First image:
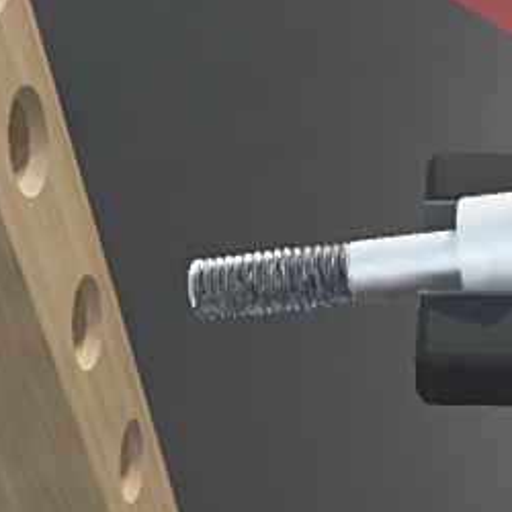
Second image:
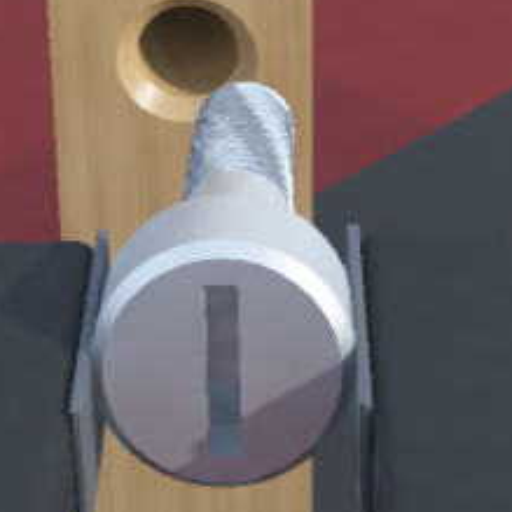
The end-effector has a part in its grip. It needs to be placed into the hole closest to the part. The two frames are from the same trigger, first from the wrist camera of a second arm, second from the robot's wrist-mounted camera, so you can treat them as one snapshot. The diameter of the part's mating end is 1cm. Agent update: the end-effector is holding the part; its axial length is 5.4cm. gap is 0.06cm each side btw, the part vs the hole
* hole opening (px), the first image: (87, 322)
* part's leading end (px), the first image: (199, 290)
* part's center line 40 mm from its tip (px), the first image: (444, 262)
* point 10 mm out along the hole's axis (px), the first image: (151, 323)
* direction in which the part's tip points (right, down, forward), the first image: [-0.98, 0.10, 0.16]
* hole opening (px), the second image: (187, 60)
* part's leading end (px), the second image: (244, 127)
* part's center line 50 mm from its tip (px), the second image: (224, 348)
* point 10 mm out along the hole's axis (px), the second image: (182, 105)
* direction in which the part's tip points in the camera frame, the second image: [-0.01, -0.19, 0.98]
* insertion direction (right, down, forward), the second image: [-0.03, -0.37, 0.93]
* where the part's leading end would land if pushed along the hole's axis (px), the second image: (246, 50)
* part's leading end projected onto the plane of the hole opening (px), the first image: (95, 288)
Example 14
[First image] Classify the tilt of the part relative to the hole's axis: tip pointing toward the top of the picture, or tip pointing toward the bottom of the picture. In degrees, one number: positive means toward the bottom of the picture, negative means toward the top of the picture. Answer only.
7
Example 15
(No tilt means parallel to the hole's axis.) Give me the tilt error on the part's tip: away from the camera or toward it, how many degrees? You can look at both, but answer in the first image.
Away from the camera, 8°
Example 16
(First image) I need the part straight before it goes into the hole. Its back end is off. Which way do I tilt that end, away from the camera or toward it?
Away from the camera.
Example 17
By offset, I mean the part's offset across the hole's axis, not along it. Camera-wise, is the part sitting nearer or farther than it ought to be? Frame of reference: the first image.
farther
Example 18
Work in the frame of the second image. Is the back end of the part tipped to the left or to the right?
left
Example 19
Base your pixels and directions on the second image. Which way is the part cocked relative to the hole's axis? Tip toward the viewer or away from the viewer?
away
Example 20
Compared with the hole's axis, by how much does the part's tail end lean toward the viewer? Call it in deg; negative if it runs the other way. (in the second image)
11
